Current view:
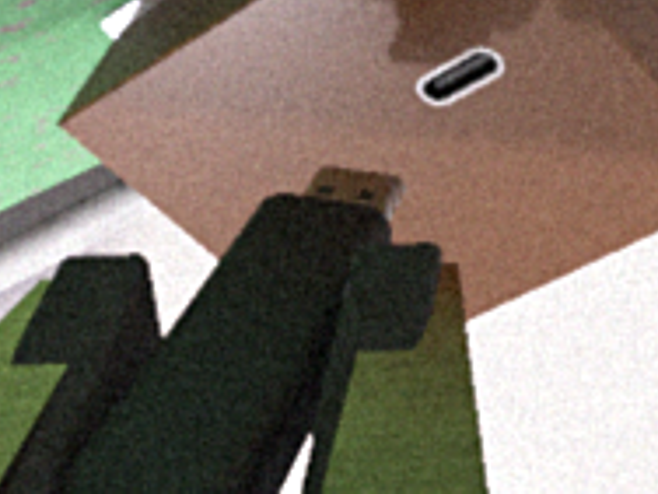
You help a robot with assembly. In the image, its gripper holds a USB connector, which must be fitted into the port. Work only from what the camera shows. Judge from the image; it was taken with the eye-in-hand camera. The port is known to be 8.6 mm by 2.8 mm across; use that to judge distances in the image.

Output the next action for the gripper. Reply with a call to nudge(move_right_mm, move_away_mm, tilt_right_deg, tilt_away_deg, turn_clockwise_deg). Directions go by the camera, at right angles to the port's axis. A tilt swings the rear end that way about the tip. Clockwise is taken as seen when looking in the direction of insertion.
nudge(5.5, -5.9, 9, 9, -37)
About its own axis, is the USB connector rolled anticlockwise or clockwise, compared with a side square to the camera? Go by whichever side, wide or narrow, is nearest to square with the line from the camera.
Anticlockwise
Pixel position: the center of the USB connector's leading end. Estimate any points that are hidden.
[362, 180]
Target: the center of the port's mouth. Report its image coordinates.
[459, 76]
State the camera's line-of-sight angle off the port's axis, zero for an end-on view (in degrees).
45.8
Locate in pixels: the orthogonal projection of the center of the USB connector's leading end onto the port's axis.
[437, 153]
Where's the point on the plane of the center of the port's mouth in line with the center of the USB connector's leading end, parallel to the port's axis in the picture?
[389, 103]
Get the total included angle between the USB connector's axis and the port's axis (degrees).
12.6
